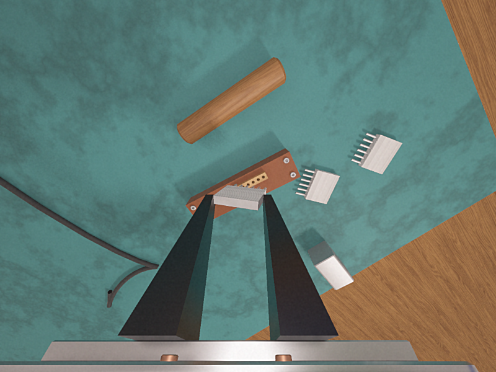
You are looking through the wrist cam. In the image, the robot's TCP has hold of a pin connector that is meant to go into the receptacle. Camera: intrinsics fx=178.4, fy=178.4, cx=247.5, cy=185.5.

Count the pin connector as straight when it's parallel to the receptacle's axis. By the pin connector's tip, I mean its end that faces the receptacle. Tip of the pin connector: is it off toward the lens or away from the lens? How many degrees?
Away from the lens, 5°
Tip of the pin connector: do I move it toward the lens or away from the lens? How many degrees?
Toward the lens, 5°
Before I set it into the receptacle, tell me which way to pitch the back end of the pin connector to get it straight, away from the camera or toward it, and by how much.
Away from the camera by 5°
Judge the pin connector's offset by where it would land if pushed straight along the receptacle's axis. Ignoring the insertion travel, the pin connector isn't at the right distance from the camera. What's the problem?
It's too close to the camera.
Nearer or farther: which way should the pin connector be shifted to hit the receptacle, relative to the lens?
Farther
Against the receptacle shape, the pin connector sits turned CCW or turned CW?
CW
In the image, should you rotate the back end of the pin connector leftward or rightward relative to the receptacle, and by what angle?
Rightward, 19°
